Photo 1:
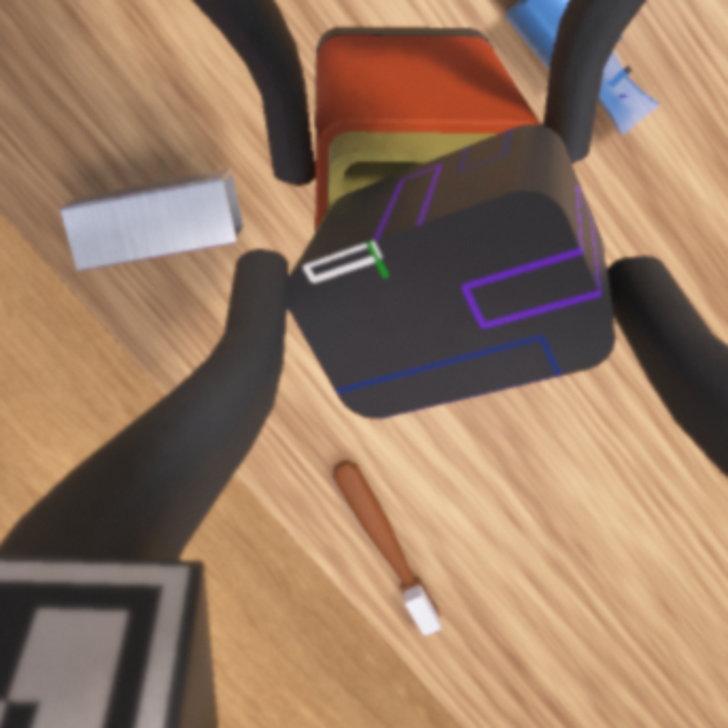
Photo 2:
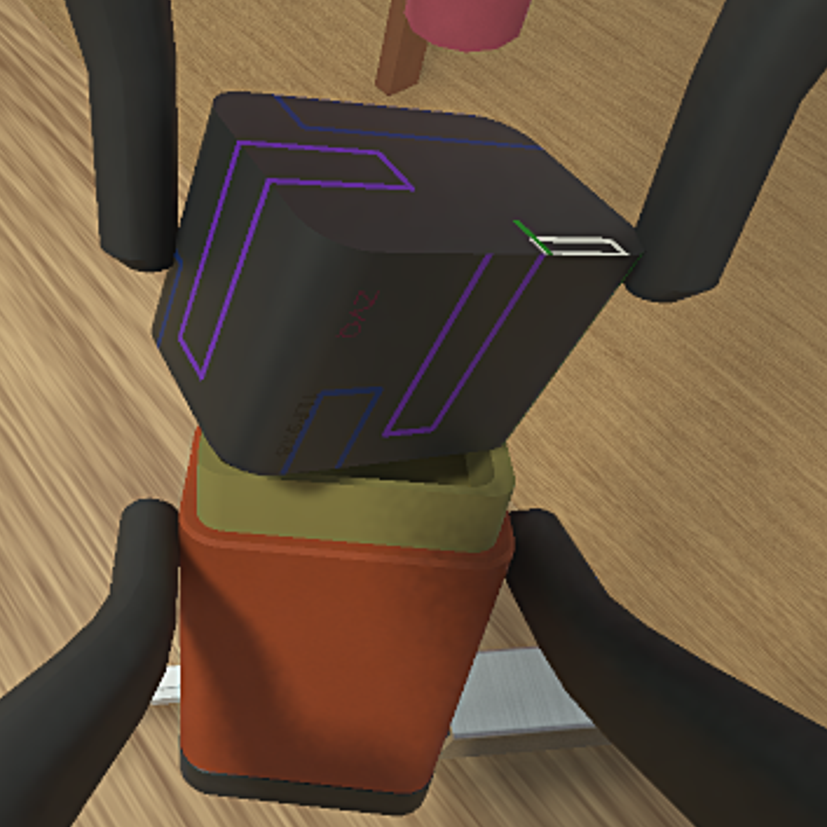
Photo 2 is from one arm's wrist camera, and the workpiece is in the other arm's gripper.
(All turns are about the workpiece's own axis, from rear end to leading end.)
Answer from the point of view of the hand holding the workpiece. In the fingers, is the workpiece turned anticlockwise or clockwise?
anticlockwise

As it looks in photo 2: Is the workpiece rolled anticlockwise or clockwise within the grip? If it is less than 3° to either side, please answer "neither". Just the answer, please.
anticlockwise

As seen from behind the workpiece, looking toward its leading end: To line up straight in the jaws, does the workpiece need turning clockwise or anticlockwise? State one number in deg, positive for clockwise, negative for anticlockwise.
29
